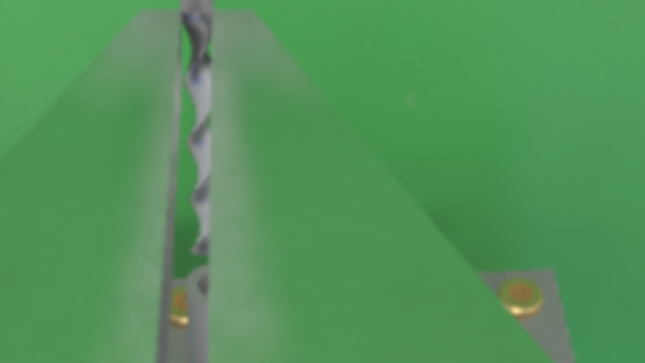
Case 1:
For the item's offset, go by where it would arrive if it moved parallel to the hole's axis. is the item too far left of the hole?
yes

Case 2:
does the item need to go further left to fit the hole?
no

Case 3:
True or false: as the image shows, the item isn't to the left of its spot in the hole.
False
